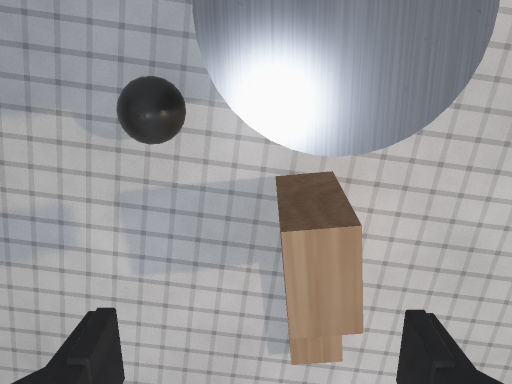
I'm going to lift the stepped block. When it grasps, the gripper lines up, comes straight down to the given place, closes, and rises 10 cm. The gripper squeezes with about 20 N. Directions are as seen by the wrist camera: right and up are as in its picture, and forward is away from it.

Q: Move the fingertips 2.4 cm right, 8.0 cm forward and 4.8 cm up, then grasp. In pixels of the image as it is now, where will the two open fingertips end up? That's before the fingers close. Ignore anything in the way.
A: (225, 183) and (394, 184)

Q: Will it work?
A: Yes
